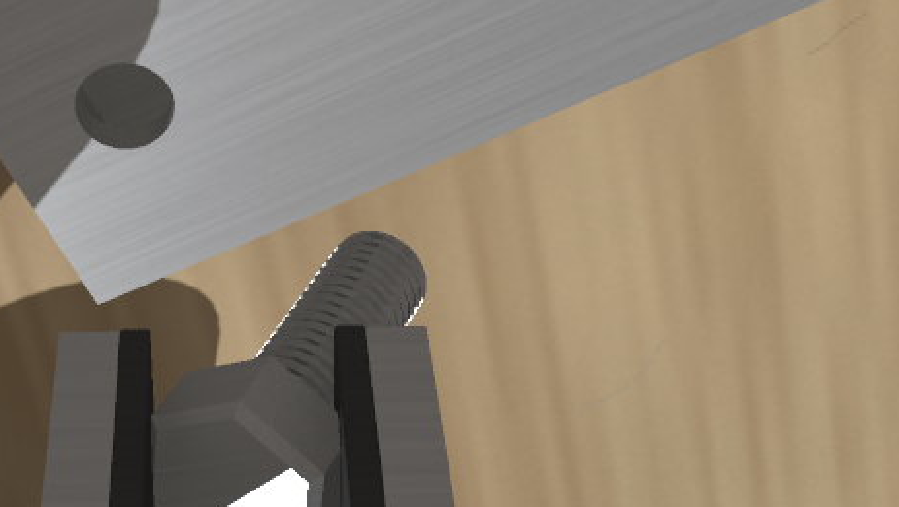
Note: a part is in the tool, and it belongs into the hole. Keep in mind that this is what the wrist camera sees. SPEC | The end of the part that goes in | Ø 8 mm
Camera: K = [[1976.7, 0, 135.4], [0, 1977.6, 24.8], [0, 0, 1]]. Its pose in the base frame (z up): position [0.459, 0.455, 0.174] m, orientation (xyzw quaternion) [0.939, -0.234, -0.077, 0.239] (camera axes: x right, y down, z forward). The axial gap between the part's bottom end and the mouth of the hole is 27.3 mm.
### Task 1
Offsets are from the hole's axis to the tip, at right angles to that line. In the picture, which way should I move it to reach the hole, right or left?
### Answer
left
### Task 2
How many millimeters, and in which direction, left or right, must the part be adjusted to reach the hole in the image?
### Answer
21 mm, left
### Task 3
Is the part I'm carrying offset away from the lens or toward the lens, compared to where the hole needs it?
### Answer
It's offset toward the lens.
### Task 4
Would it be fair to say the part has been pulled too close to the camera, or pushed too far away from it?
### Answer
pulled
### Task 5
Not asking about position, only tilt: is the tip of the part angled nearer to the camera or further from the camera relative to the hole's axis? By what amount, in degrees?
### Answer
4° further
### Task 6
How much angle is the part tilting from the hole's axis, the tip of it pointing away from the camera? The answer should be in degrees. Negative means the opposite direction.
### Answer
4
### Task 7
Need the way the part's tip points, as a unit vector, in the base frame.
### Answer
[0.34, -0.24, -0.91]
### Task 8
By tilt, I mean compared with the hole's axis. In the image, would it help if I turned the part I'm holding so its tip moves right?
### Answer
No
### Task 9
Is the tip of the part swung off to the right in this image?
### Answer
Yes.
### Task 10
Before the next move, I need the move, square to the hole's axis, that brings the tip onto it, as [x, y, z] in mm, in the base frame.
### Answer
[-19.4, 8.6, 0.0]
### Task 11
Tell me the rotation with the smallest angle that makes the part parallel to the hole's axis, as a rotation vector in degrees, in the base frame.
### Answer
[14, 20, 0]
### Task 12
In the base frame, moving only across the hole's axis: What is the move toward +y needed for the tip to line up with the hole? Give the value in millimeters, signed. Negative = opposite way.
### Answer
9
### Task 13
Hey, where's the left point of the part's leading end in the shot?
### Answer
(334, 263)
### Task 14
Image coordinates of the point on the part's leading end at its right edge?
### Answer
(427, 282)
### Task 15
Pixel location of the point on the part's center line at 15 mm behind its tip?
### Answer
(310, 374)
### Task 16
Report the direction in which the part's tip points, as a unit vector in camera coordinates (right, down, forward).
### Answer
[0.44, -0.39, 0.81]
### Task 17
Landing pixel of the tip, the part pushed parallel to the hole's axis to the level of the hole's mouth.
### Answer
(357, 93)
